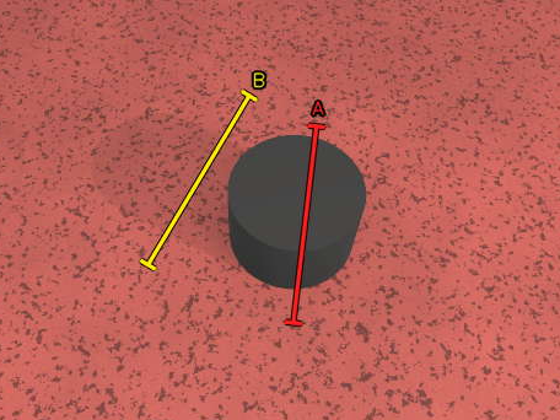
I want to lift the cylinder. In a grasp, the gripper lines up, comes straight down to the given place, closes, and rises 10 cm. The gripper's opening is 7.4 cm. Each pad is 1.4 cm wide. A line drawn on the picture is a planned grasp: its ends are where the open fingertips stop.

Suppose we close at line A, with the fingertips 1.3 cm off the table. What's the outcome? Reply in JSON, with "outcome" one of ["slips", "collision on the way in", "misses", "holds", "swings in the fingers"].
{"outcome": "holds"}
